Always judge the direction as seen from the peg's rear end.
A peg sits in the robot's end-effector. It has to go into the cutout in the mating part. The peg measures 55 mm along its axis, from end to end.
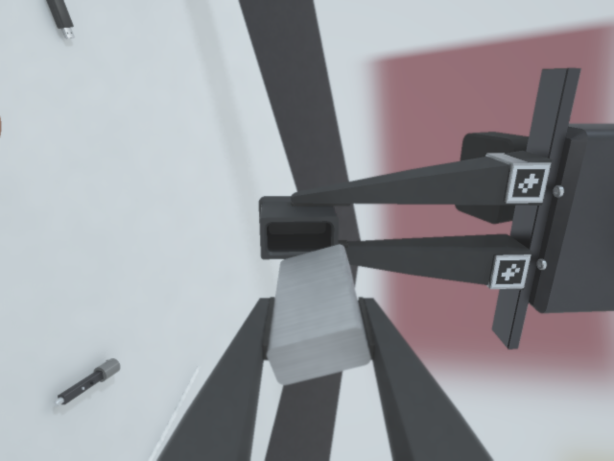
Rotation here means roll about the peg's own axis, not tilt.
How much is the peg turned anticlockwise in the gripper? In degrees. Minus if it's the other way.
+17
